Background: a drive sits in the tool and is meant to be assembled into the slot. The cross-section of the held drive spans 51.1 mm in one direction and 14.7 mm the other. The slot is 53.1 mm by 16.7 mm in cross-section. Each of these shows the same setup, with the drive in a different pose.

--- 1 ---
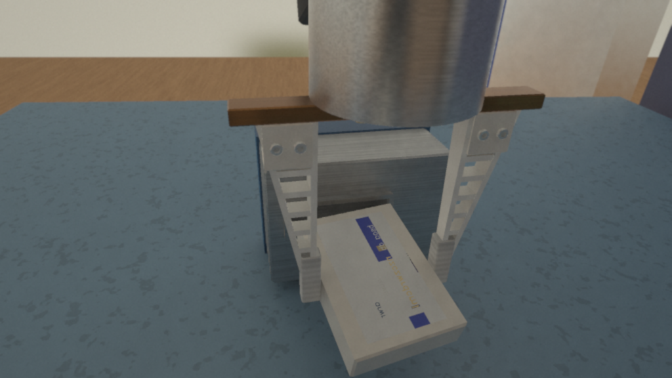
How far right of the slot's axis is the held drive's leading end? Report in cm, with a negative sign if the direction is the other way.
0.11
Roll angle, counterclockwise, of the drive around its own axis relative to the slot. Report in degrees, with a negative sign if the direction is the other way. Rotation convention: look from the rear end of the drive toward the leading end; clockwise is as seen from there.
0
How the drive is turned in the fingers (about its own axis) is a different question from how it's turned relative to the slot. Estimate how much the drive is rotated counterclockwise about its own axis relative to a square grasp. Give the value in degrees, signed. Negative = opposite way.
-1
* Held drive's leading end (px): (343, 221)
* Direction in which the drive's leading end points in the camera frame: [-0.35, -0.66, 0.66]

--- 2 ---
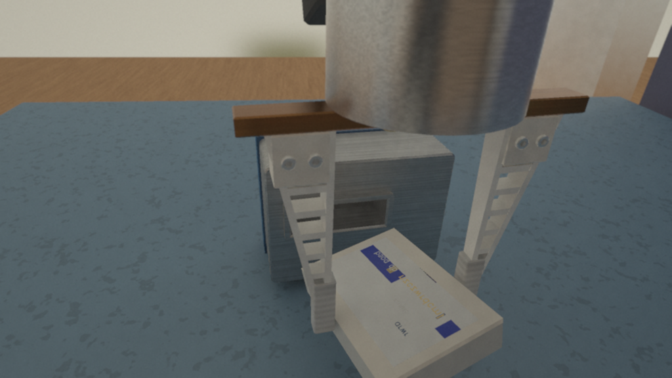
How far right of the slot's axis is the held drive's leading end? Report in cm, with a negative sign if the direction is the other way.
-0.28
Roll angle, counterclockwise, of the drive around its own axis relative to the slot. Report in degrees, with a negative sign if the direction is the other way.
10
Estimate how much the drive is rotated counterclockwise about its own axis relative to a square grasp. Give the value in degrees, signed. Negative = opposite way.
11
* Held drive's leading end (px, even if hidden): (350, 258)
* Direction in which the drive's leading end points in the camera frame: [-0.42, -0.38, 0.83]

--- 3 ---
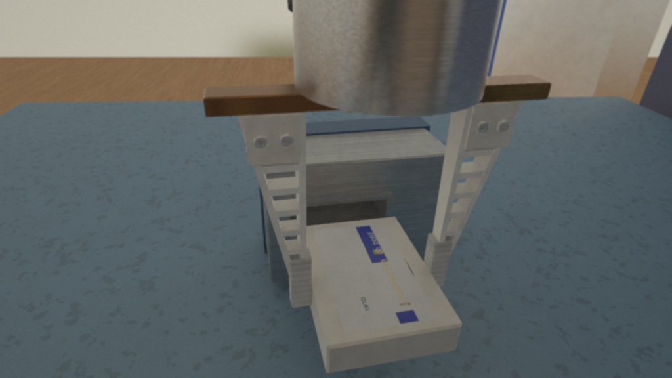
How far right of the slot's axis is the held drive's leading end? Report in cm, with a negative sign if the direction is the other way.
0.00
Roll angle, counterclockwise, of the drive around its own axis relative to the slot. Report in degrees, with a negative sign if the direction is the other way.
0
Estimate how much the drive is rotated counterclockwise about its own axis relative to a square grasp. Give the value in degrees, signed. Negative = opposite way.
0
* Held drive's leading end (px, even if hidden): (346, 232)
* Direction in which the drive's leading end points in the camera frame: [-0.22, -0.49, 0.84]

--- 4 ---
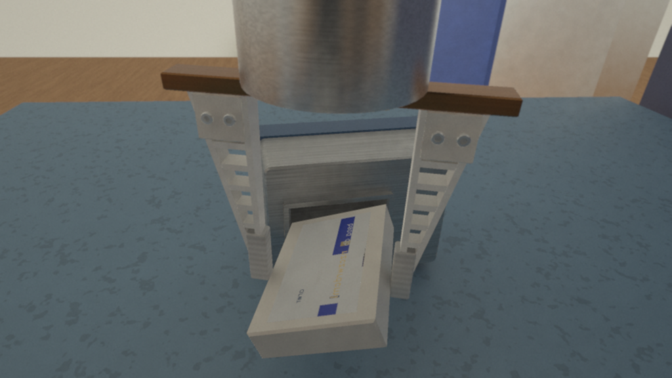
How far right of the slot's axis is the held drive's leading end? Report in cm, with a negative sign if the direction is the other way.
-0.02
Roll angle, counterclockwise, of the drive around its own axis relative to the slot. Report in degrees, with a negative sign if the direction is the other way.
21
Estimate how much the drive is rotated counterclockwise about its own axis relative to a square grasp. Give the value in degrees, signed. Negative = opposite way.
21
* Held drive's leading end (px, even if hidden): (342, 224)
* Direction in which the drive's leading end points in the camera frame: [0.16, -0.52, 0.84]

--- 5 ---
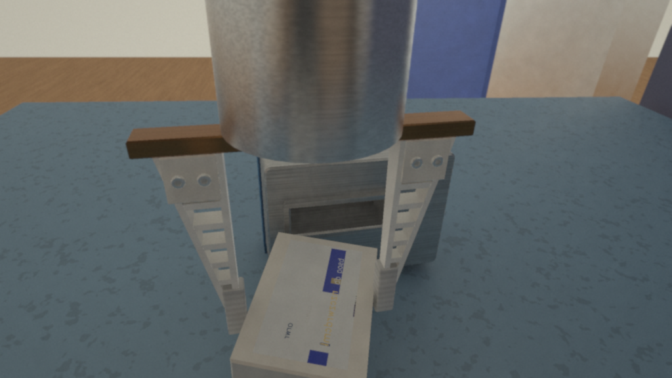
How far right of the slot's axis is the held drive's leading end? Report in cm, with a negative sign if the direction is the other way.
-1.24
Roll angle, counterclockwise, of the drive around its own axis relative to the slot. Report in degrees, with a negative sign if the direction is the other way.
-4
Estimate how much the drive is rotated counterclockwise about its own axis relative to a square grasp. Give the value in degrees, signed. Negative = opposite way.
-2
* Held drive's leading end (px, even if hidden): (326, 249)
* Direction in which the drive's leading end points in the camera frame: [0.15, -0.57, 0.81]

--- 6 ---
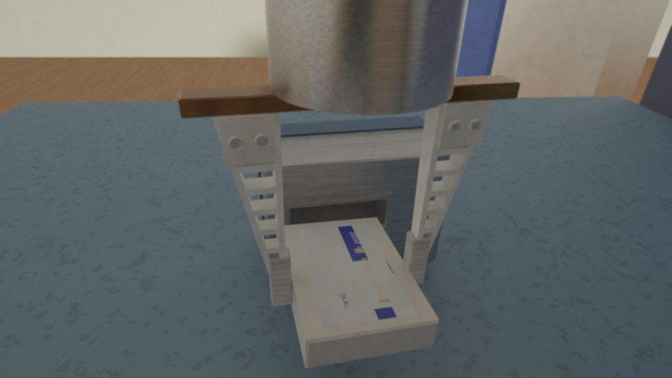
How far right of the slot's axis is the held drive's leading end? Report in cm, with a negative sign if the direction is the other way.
-0.85
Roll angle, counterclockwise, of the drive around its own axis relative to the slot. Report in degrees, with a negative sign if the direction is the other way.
-2
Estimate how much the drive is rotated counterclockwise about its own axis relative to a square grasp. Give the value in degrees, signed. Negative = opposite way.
-2
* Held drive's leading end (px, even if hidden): (328, 232)
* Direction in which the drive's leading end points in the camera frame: [-0.24, -0.48, 0.84]

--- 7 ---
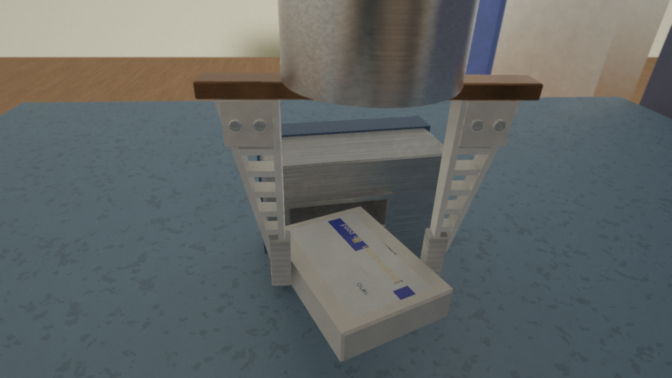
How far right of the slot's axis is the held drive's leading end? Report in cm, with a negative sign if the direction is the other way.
-1.34
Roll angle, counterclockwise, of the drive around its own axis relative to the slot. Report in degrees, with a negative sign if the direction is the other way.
0
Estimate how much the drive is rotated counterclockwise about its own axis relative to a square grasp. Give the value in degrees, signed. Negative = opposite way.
1
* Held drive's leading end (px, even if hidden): (316, 228)
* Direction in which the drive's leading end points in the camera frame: [-0.46, -0.43, 0.78]
